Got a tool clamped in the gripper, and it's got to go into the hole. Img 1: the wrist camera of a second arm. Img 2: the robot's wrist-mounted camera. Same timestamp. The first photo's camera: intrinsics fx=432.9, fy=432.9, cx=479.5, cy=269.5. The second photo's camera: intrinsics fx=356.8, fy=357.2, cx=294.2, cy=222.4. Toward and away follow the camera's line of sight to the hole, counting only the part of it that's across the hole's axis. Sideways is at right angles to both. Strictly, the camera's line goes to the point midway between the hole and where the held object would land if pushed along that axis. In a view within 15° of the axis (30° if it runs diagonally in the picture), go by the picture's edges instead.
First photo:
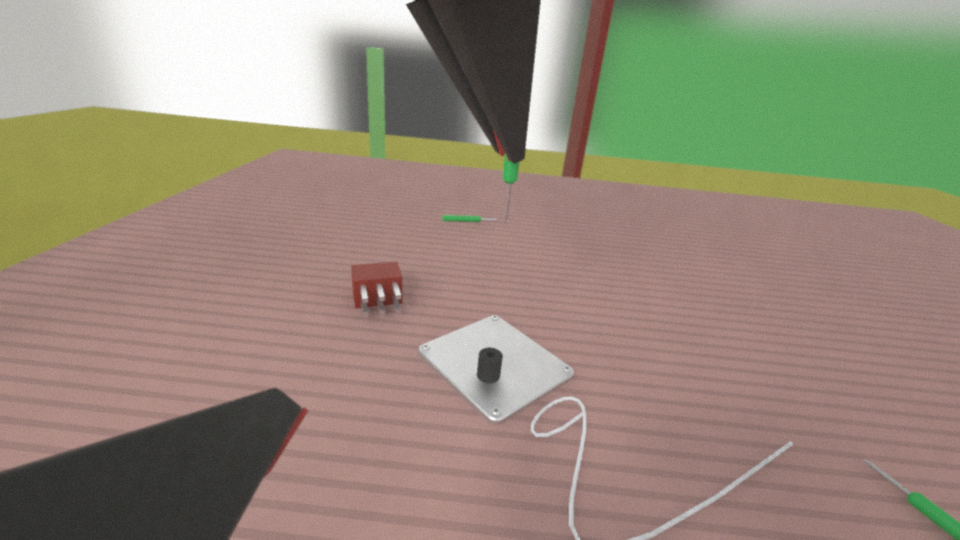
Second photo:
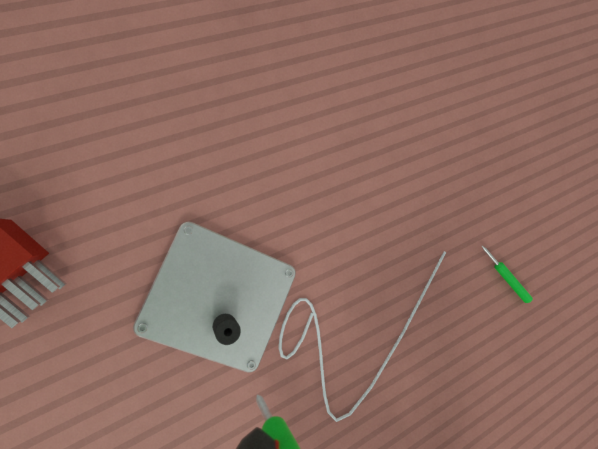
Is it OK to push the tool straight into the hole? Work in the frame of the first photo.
Yes. It's lined up and straight, so guide it straight in.
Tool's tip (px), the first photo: (504, 224)
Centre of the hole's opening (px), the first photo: (490, 354)
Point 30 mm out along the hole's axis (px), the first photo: (495, 313)
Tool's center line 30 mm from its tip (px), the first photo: (511, 167)
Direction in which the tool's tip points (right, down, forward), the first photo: [-0.08, 0.89, 0.46]
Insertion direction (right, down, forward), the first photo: [-0.08, 0.88, 0.46]
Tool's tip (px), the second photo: (257, 395)
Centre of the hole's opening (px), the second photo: (228, 332)
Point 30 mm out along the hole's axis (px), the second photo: (235, 347)
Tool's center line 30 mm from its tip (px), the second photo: (279, 440)
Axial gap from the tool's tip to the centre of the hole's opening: 85.8 mm
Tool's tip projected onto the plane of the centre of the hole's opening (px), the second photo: (227, 333)
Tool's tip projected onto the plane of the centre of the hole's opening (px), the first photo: (489, 354)
